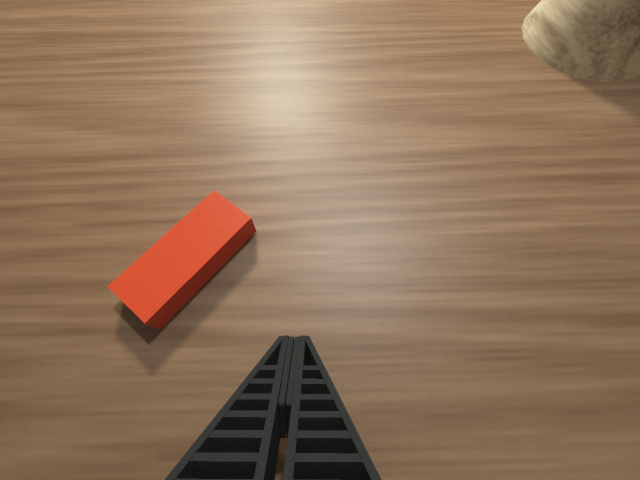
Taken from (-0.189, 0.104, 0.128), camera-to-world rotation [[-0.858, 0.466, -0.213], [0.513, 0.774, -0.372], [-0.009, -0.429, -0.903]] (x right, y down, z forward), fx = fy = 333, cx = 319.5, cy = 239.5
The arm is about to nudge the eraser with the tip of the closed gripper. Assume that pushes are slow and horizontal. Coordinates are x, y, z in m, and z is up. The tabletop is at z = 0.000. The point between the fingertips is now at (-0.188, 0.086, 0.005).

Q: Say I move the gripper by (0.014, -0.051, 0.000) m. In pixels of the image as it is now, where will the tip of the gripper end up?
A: (202, 255)

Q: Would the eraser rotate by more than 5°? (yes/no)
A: yes
